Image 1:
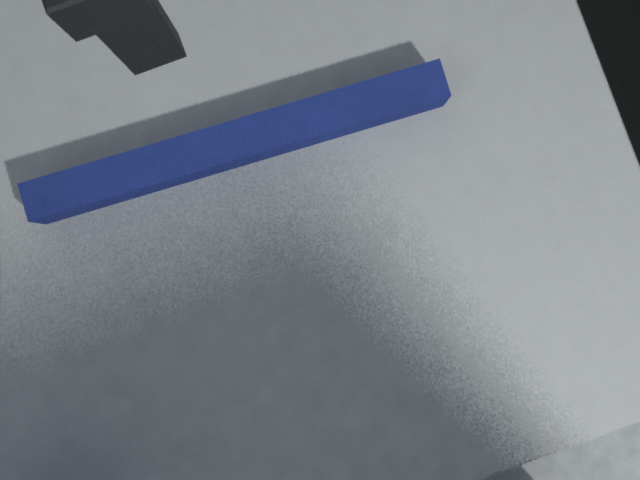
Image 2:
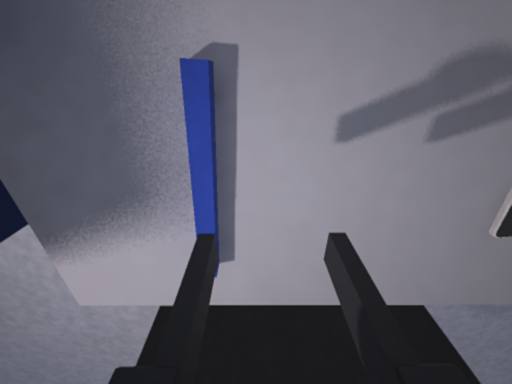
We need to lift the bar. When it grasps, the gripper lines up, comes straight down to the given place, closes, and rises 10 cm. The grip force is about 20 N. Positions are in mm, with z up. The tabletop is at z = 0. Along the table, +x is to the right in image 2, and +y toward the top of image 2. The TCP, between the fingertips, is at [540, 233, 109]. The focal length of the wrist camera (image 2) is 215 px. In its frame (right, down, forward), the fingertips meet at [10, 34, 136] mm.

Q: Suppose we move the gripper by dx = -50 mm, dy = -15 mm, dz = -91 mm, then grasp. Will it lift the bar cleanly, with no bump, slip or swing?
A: Yes

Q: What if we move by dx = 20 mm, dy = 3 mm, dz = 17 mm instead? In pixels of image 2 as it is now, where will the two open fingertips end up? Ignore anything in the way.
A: [248, 265] and [372, 264]

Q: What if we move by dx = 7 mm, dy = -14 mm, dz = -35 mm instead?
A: [233, 229] and [319, 229]

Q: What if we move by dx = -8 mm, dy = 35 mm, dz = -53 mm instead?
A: [212, 164] and [302, 164]

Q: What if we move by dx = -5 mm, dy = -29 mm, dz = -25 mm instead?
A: [217, 251] and [304, 251]
